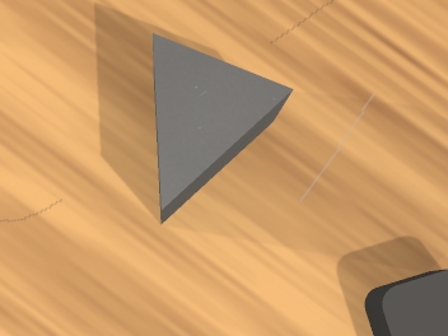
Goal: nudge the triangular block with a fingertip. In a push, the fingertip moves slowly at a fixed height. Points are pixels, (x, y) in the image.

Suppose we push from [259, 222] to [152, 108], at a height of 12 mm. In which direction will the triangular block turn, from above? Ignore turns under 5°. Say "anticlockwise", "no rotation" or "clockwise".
clockwise
